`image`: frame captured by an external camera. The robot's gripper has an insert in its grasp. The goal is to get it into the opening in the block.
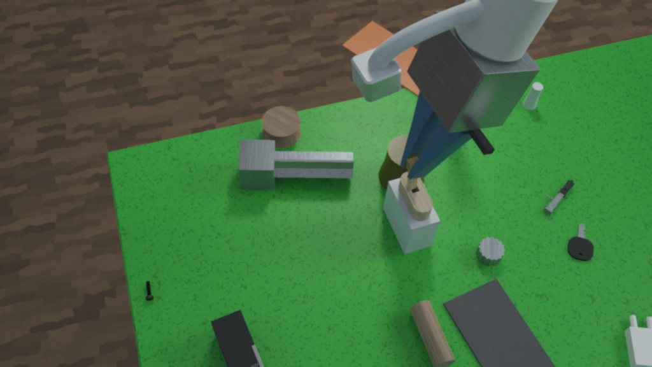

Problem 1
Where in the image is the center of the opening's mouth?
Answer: (414, 189)
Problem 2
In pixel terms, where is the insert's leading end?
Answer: (411, 186)
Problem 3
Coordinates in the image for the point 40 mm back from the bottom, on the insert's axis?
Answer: (413, 163)
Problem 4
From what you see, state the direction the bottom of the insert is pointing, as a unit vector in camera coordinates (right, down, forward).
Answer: [0.06, 0.53, 0.84]
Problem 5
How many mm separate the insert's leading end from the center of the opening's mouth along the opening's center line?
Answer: 1 mm
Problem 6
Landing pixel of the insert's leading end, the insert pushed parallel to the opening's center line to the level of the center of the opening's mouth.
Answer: (411, 186)
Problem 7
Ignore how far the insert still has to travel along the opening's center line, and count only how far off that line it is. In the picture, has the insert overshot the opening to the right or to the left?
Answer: It has overshot to the left.
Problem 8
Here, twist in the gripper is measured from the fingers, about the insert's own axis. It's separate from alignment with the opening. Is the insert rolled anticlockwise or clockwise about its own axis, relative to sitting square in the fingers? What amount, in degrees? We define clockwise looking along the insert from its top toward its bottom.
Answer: Hard to tell from this view: probably between 16 degrees clockwise and 23 degrees anticlockwise. I'd look again from closer, or from another side.
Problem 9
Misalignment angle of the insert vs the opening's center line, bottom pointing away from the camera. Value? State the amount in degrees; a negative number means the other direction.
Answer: 2
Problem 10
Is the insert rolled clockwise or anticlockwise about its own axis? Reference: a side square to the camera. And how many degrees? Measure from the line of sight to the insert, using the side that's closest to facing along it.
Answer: Unclear from this view: probably between 26 degrees anticlockwise and 65 degrees anticlockwise. A closer look or another angle would help.
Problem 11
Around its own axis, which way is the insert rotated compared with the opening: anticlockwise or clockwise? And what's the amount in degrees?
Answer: Can't tell exactly from this view: probably between 24 degrees clockwise and 15 degrees anticlockwise. A closer look or another angle would help.
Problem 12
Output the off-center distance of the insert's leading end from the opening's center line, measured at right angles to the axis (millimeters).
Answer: 4 mm
